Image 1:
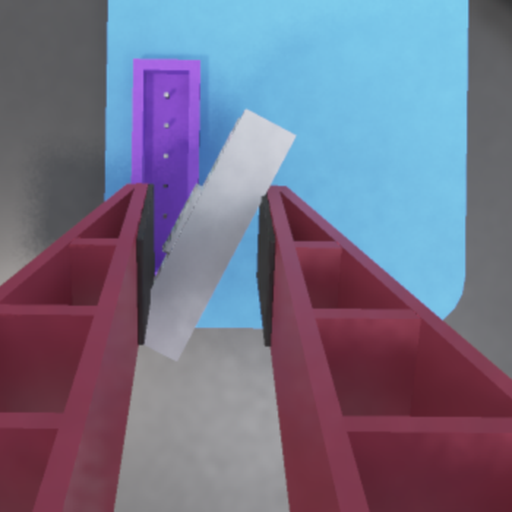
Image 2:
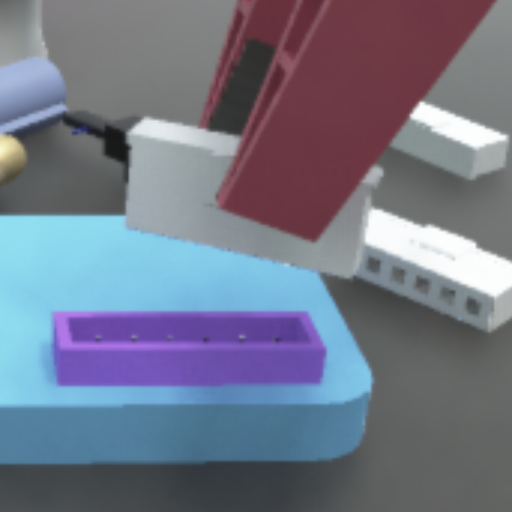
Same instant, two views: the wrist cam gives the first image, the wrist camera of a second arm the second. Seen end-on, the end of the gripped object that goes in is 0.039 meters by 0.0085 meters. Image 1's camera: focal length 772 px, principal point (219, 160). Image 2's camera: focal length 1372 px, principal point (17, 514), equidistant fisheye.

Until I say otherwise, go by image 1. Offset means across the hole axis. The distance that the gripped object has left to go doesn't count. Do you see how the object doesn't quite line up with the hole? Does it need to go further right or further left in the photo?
It needs to go further left.
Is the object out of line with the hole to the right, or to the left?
right
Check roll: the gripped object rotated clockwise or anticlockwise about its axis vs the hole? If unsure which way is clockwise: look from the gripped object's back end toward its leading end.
clockwise
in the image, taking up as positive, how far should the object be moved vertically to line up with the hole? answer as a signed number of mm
+9.7 mm
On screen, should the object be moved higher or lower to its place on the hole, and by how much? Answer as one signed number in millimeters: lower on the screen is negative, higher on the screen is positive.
+9.7 mm
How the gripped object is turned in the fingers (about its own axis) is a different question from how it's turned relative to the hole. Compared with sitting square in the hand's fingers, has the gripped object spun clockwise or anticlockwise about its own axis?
clockwise
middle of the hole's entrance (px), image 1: (165, 171)
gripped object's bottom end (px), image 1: (208, 224)
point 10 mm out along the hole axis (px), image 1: (162, 171)
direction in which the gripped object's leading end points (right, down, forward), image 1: [-0.04, -0.02, 1.00]
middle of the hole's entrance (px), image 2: (189, 329)
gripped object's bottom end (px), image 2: (242, 244)
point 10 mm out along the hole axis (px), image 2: (194, 274)
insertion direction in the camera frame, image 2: [-0.02, 0.81, 0.59]
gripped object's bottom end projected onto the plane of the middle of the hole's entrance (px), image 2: (236, 305)
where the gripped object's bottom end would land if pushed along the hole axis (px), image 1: (208, 220)
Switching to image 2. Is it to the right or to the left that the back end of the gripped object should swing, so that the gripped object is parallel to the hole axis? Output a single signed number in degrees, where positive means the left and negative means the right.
1.3
